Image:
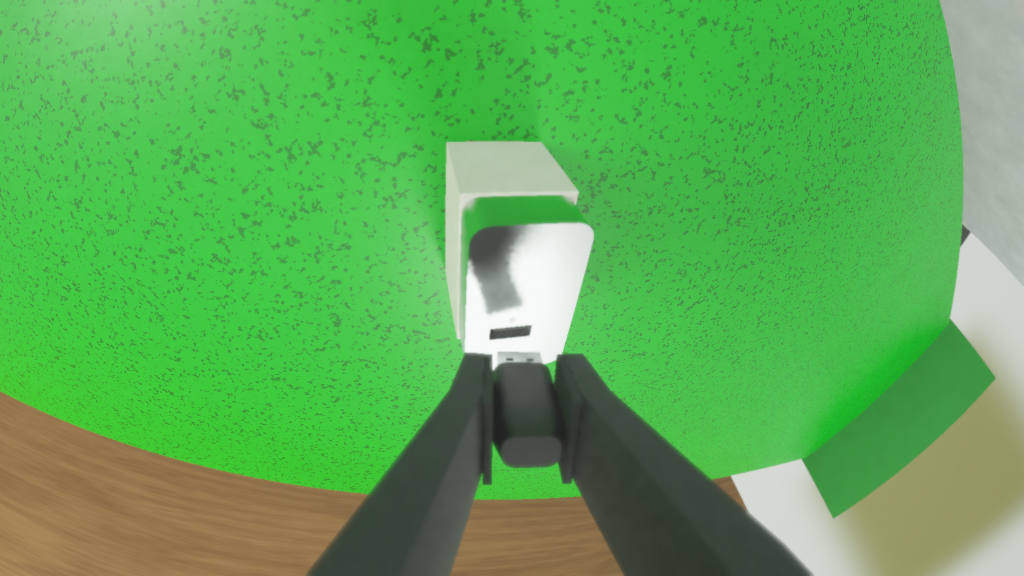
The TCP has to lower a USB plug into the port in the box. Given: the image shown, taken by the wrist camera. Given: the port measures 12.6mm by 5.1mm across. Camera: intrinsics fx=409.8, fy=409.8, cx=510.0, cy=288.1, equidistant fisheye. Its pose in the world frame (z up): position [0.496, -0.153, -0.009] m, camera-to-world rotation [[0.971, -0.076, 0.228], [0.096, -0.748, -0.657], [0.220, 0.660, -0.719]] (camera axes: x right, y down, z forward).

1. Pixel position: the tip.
[518, 358]
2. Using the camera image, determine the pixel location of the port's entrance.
[510, 332]
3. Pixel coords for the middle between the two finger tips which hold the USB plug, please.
[522, 392]
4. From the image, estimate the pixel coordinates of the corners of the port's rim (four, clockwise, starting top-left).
[489, 328], [532, 324], [530, 336], [488, 340]
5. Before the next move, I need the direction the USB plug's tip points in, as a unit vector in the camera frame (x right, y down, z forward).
[-0.04, -0.27, 0.96]
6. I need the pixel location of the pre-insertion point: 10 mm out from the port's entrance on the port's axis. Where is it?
[518, 359]
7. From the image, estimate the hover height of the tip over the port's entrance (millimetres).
10
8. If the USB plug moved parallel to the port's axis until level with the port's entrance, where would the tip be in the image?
[510, 332]
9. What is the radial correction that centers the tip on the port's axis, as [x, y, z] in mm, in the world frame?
[0.0, -0.1, 0.0]
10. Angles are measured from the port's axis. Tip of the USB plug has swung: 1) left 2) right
2
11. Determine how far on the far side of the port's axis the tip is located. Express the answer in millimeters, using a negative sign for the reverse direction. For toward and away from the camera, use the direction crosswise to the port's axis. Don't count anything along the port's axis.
0
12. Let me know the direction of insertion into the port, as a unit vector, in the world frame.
[0.00, 0.00, -1.00]
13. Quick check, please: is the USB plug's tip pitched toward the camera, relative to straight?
No
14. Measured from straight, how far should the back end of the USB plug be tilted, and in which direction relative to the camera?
29°, away from the camera
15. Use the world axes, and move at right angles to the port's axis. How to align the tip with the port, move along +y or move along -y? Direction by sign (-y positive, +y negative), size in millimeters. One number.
0
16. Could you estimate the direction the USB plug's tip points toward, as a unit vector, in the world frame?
[0.20, -0.44, -0.88]
